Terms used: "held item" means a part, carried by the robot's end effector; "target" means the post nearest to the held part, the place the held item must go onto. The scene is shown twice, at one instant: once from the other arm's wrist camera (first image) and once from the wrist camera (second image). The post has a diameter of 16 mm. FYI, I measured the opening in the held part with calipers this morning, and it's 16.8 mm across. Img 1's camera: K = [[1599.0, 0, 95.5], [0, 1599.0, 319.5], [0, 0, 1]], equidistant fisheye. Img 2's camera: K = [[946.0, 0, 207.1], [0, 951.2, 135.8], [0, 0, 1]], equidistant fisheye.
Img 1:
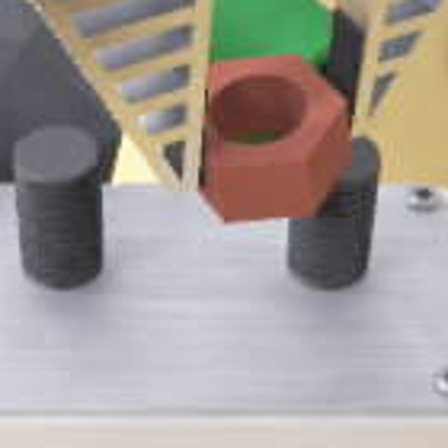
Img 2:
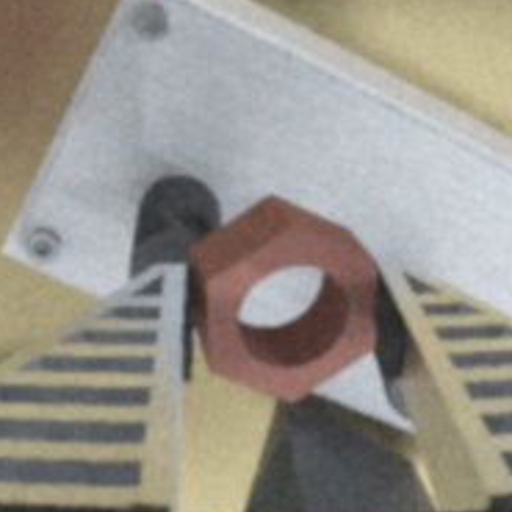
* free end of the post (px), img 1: (338, 152)
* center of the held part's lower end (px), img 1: (266, 165)
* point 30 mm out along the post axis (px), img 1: (350, 13)
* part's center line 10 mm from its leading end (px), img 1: (260, 124)
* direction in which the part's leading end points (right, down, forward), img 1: [0.19, 0.62, 0.76]
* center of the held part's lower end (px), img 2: (271, 279)
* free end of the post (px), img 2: (175, 276)
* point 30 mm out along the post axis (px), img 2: (168, 373)
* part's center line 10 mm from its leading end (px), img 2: (287, 307)
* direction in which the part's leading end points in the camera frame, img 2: [-0.18, -0.29, 0.94]
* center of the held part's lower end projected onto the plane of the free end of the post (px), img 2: (270, 269)
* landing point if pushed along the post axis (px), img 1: (265, 181)
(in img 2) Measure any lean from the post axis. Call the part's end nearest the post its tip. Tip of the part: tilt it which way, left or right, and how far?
10° to the right
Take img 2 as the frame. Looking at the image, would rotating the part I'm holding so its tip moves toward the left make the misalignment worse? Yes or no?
Yes
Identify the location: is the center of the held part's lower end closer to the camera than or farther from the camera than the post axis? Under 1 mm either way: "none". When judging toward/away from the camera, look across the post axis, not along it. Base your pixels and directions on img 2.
none
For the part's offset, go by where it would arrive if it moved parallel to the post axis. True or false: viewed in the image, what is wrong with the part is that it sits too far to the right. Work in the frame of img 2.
True
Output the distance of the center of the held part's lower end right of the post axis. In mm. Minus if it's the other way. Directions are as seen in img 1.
-12.2
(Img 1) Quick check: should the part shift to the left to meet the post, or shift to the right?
It should shift to the right.
